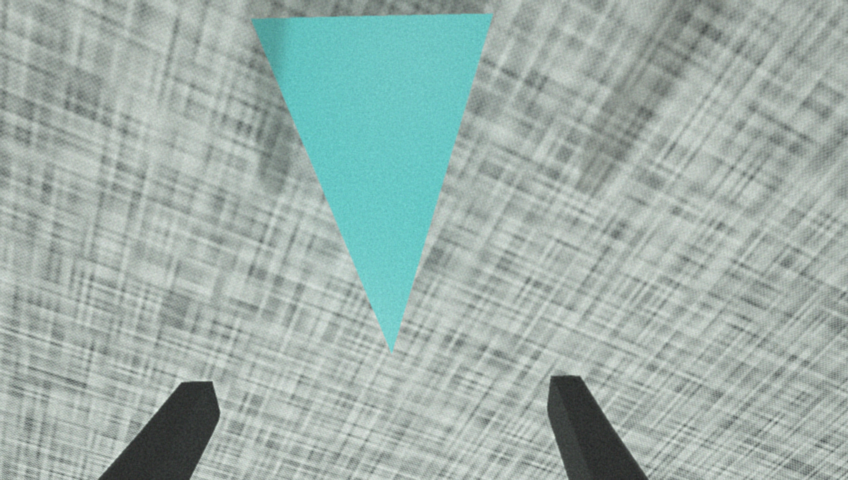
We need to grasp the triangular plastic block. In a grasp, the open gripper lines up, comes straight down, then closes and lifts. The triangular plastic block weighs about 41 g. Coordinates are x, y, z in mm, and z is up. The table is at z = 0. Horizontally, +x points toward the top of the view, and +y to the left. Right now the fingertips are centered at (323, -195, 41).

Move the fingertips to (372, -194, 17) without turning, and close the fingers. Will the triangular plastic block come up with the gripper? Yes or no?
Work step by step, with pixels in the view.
Open fingertips: (213, 169) and (542, 164)
Their height above the table: 17 mm
Way in: clear.
The fingers overlap it by 5 mm from their tips.
Width at the pads: 33 mm
Once gripped, the pads press on it about 15° from head-on.
Weight: about 41 g
Center of mass: (383, 142), 4 mm horizontally from the middle of where it's gripped
The pads can hold that.
Answer: Yes

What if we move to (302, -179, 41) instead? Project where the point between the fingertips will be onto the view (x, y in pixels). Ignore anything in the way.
(324, 459)
